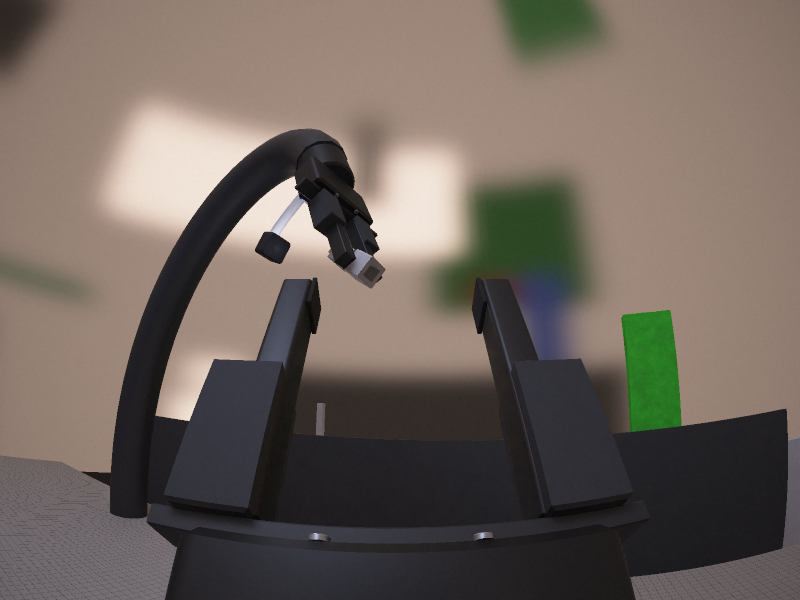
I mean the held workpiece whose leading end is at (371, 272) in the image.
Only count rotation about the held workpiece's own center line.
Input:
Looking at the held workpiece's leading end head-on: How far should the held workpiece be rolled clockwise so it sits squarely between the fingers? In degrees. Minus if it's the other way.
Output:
-6
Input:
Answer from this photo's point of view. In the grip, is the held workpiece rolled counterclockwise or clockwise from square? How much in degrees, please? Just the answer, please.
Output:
clockwise, 6 degrees
